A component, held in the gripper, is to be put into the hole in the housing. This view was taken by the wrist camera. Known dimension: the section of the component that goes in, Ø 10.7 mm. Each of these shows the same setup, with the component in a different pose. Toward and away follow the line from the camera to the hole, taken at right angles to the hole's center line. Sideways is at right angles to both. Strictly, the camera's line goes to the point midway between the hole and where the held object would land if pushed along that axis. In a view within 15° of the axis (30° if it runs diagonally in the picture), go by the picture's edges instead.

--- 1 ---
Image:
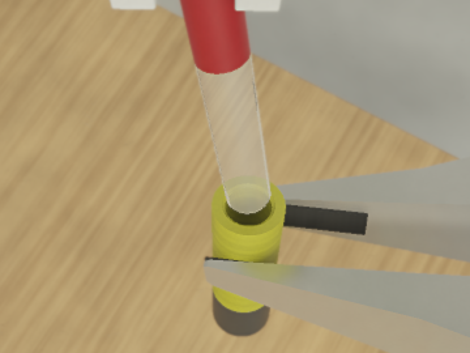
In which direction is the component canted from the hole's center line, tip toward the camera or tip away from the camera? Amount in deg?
0°
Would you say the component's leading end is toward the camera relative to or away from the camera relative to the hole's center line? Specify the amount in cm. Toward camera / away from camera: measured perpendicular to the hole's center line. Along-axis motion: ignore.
toward, 0.18 cm
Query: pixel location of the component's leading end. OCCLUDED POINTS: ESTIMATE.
[248, 197]
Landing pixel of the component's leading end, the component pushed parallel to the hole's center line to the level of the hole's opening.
[247, 210]
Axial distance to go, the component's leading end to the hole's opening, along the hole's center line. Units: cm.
0.53 cm

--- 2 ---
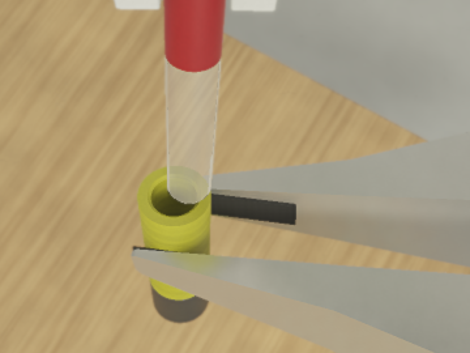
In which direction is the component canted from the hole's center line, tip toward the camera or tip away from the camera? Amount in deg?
0°
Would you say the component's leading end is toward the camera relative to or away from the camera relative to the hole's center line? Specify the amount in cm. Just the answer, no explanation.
toward, 0.03 cm
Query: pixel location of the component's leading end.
[189, 187]
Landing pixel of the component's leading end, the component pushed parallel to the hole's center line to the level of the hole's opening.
[189, 195]
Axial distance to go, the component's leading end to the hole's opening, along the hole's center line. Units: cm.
0.35 cm

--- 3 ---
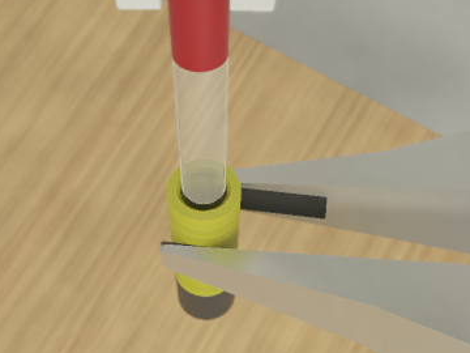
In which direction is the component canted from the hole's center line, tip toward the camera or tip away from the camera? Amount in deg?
0°
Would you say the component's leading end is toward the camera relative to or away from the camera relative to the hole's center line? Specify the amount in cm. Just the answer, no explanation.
0.00 cm
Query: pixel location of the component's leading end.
[203, 187]
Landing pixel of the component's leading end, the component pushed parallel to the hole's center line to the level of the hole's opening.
[203, 188]
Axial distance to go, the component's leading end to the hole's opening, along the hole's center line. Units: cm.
0.05 cm

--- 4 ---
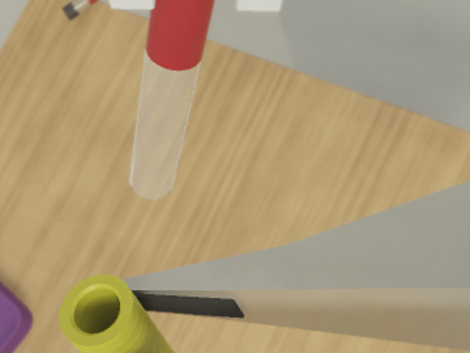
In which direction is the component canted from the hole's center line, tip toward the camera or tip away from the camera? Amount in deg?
away, 13°
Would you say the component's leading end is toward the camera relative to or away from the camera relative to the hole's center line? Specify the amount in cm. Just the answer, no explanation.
away, 1.46 cm
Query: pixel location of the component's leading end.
[151, 182]
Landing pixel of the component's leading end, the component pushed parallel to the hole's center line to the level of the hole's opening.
[163, 207]
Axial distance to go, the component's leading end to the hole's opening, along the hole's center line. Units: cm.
1.08 cm

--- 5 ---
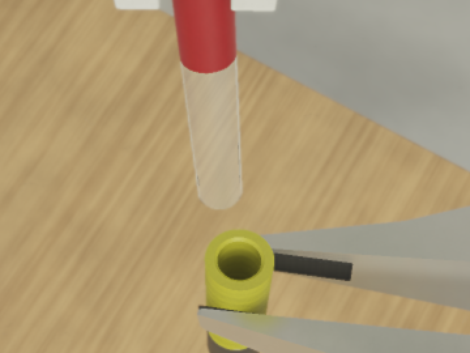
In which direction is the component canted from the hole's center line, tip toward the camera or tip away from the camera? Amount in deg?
toward, 1°
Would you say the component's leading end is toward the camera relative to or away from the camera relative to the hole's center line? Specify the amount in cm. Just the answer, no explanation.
away, 0.62 cm
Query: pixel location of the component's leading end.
[220, 193]
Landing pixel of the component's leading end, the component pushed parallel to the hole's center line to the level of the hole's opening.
[219, 237]
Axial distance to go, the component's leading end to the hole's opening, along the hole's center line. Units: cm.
2.08 cm

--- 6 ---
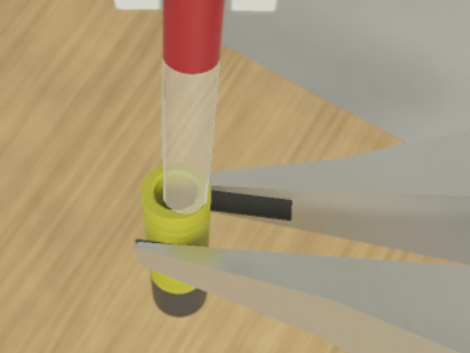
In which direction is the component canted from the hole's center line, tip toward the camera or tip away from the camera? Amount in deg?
toward, 2°
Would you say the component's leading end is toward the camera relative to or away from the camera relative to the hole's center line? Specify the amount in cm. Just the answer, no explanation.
toward, 0.89 cm
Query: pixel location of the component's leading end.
[185, 197]
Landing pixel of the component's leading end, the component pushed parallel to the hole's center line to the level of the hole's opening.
[185, 218]
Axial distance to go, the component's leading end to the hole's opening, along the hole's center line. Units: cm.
0.89 cm

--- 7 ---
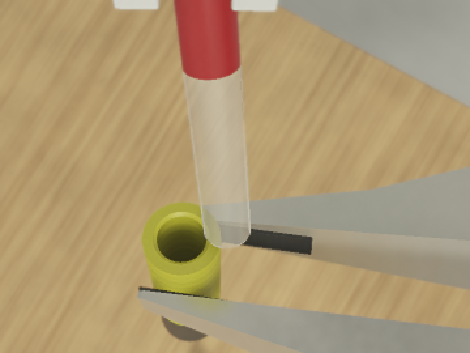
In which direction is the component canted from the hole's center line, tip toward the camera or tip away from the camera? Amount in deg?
toward, 21°
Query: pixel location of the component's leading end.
[227, 233]
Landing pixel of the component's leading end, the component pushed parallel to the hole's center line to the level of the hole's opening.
[227, 236]
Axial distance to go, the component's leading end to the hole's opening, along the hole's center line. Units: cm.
0.21 cm

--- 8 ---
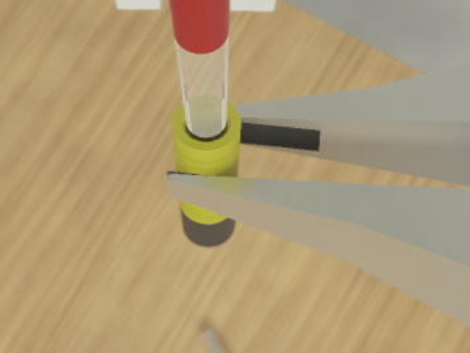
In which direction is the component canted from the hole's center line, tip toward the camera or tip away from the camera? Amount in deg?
away, 14°
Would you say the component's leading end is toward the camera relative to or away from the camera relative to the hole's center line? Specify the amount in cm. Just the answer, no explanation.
toward, 0.20 cm
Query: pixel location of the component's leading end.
[206, 119]
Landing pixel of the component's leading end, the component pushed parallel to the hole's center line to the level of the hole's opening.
[206, 128]
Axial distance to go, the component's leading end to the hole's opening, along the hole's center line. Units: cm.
0.36 cm
